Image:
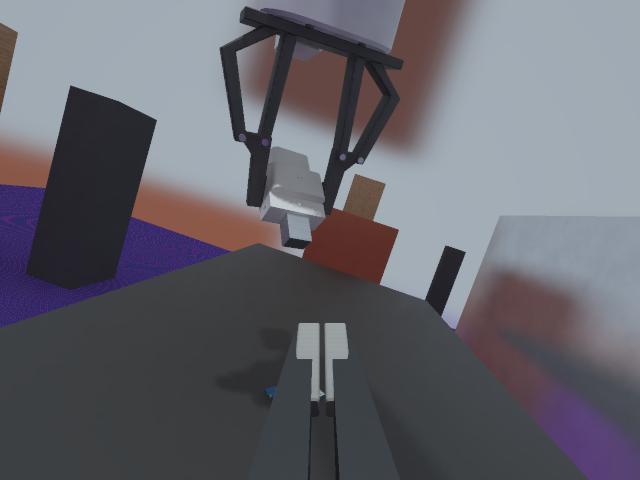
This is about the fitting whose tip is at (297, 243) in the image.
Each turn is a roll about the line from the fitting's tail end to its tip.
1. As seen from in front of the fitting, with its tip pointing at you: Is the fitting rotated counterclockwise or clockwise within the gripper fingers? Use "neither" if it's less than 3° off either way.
Clockwise
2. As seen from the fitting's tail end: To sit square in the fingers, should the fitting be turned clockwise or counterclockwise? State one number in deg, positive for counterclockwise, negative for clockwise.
-9
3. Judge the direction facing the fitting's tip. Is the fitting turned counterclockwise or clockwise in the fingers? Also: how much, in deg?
9° clockwise
